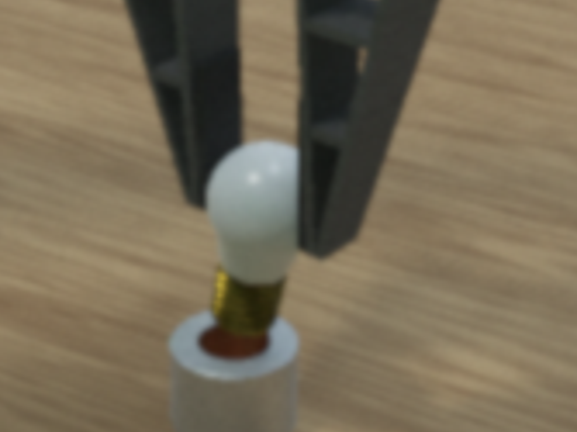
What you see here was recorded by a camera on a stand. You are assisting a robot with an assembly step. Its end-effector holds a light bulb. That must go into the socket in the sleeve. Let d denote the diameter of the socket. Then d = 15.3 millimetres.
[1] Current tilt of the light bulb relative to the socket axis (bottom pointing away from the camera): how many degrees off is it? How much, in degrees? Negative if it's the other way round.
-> +9
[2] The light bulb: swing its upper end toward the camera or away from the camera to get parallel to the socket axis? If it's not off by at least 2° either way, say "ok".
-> Away
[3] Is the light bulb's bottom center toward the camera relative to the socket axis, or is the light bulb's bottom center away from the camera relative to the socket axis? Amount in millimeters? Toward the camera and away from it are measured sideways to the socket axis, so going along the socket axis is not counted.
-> 2.8 mm toward
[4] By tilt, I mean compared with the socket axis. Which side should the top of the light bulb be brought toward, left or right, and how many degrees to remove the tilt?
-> Left, 9°
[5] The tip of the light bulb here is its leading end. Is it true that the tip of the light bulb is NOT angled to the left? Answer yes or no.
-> no
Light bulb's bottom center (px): x=243, y=314
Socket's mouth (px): x=234, y=340
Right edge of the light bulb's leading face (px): x=276, y=318
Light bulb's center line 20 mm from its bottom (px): x=259, y=237
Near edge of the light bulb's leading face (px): x=242, y=336
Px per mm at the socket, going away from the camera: 2.7
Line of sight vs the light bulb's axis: 50°
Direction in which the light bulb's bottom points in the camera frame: [-0.23, 0.79, 0.57]
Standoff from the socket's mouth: 7.9 mm
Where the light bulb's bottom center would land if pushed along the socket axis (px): x=243, y=347
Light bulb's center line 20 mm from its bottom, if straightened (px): x=243, y=227
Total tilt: 12°
